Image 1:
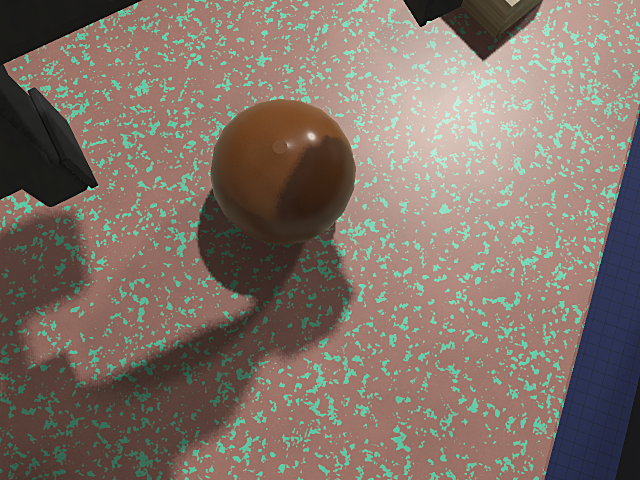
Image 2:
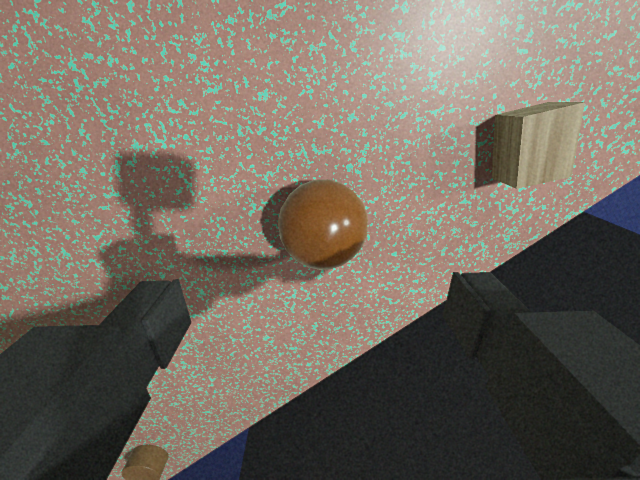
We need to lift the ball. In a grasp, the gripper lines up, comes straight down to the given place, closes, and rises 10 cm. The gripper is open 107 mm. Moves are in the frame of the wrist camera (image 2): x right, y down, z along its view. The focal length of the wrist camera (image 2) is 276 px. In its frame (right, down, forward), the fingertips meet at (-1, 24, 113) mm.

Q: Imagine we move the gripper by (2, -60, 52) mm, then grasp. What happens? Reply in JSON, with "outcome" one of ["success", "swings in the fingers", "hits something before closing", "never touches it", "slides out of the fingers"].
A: {"outcome": "slides out of the fingers"}

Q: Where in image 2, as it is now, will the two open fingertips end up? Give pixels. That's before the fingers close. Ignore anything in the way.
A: (231, 181) and (410, 177)

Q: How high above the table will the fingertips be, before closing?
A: 44 mm
